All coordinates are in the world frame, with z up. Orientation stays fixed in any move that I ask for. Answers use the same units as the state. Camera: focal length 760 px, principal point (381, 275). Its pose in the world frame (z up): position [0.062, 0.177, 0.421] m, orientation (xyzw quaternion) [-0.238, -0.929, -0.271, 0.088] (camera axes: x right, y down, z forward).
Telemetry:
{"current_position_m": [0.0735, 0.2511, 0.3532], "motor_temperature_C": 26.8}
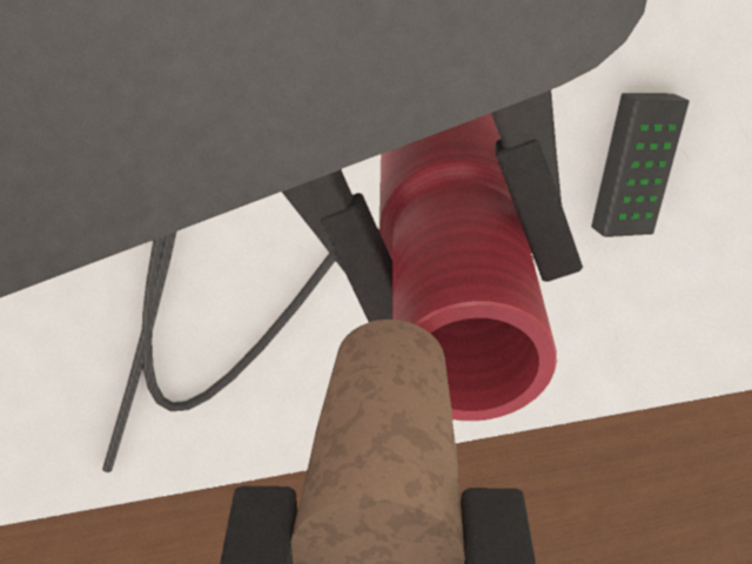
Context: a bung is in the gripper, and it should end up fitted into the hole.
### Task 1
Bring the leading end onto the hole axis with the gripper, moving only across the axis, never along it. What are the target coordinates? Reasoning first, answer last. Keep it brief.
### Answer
Now at [0.0735, 0.2511, 0.3532]
Move by [-0.0110, 0.0066, 0.0038]
x: 0.0735 - 0.0110 = 0.0625
y: 0.2511 + 0.0066 = 0.2577
z: 0.3532 + 0.0038 = 0.3570
Answer: [0.0625, 0.2577, 0.3570]
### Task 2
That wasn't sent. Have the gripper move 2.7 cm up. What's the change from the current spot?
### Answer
[0.0000, 0.0000, 0.0270]
